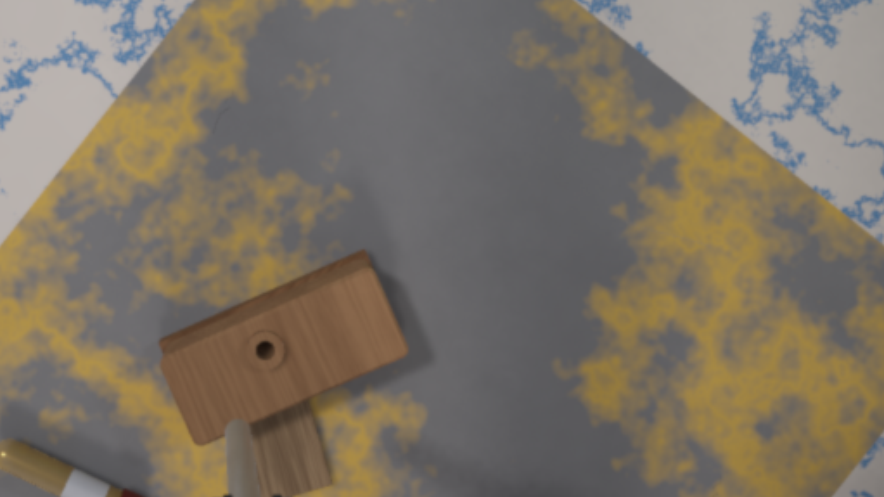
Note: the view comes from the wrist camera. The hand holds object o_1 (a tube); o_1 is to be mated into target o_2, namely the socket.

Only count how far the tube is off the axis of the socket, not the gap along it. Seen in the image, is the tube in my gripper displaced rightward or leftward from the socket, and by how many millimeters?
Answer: Leftward, 9.6 mm
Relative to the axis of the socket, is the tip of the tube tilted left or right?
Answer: left
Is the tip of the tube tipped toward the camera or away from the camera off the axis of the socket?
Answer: away
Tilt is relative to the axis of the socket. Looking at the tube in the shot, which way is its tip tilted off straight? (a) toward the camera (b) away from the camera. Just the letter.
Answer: b
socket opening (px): (265, 350)
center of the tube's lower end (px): (237, 432)
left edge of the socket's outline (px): (255, 351)
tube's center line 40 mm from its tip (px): (243, 487)
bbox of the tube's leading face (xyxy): [225, 418, 250, 445]
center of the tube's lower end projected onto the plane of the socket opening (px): (241, 351)
